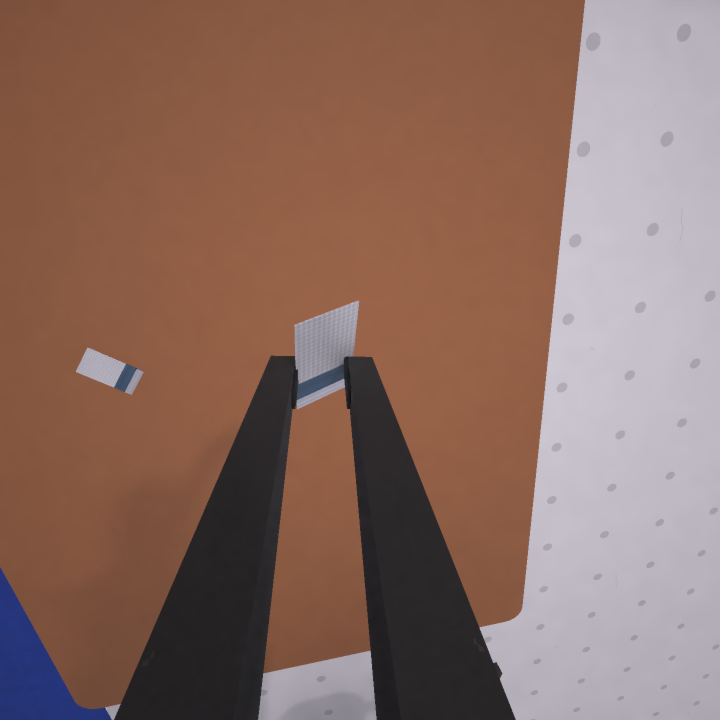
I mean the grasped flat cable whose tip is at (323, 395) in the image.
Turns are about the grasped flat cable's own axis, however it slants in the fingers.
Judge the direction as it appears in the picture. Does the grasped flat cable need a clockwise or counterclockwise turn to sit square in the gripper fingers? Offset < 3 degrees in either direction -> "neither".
Clockwise
